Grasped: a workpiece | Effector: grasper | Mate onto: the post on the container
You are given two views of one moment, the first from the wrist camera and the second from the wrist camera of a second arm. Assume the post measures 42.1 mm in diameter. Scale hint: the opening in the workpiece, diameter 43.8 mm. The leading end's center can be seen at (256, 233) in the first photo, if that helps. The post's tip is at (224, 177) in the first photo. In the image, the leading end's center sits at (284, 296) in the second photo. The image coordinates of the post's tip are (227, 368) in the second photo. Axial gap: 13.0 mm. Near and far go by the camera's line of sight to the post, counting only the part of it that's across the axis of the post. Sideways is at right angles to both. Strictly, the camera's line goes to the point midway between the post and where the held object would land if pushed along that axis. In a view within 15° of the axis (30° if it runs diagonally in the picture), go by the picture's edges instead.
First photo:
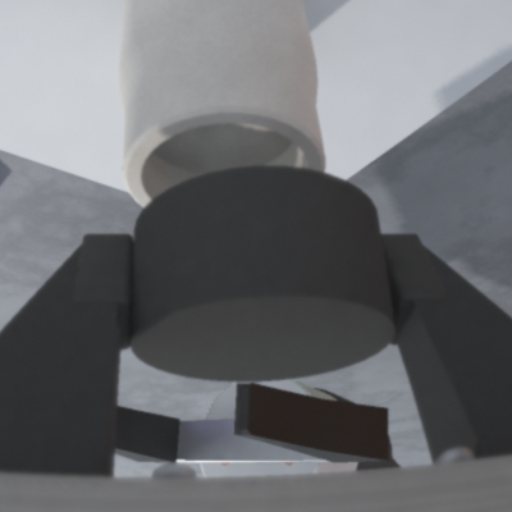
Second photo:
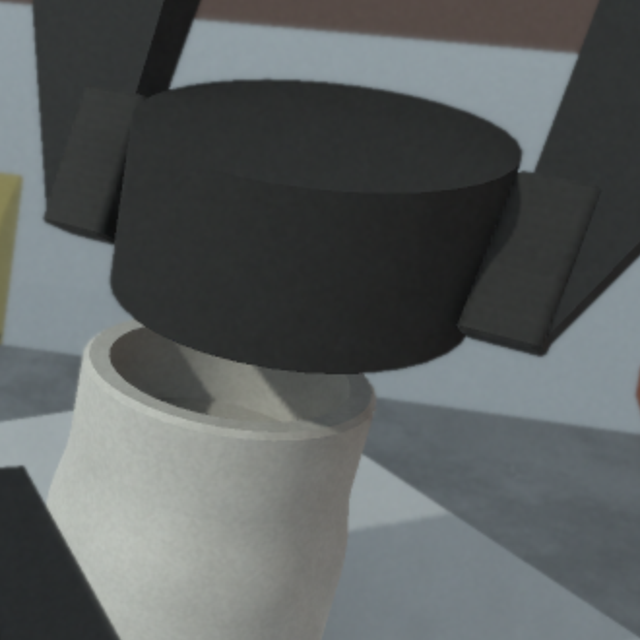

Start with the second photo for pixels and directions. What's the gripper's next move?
Swing the workpiece's back end 2° away from the camera, pivoting on its leading end. Move the workpiece 5 mm left and 2 mm away from the camera. Then slide it straight on.
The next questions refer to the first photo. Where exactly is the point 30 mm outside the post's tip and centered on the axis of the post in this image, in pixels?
(232, 311)
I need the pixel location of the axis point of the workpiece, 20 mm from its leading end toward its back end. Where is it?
(262, 329)
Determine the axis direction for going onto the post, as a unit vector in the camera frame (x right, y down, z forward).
[0.00, -0.86, 0.51]
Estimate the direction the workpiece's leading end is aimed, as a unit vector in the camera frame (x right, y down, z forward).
[0.01, -0.88, 0.47]
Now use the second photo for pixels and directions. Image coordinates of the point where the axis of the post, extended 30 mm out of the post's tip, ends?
(273, 166)
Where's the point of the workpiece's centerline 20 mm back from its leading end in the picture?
(314, 155)
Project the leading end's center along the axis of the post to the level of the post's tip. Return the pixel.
(263, 380)
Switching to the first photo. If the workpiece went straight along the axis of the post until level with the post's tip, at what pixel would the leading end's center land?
(252, 179)
